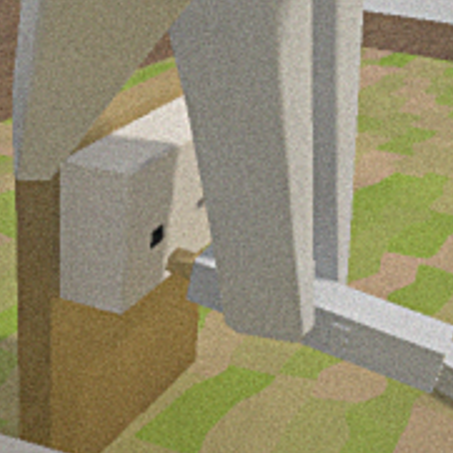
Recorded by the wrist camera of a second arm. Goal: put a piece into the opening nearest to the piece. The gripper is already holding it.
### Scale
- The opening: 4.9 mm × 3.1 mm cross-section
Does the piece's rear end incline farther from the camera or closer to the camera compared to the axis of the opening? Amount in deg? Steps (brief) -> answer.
If it were straight, the piece would be seen about 67° from end-on
It's seen about 74° from end-on
Its rear end leans 74 - 67 = 7° farther from the camera, so its tip points closer to the camera
Answer: 7 degrees farther

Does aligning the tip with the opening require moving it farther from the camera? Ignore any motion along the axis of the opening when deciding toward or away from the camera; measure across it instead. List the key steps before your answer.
Tip at [172, 257], opening at [157, 235]
Gap along the axis ≈ 5.1 mm
Pushed straight in, it lands at [143, 251]
Its miss has a component of 10.0 px closer to the camera
Scale that way ≈ 2.56 px/mm
Offset = 10.0 / 2.56 = 3.9 mm
Answer: Yes

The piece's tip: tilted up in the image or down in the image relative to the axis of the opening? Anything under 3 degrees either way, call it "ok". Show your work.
Tip at [172, 257]
30 mm back along its center line: [351, 325]
If it were straight, that would be at [354, 300]
The difference has a component of 24.7 px down in the image
At about 6.84 px/mm, that's 24.7 / 6.84 = 3.6 mm
Its rear end leans asin(3.6 / 30) = 7° that way, so its tip points up in the image
Answer: Up
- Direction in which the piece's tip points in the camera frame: [-0.82, -0.31, 0.47]
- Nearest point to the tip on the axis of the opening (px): [185, 242]
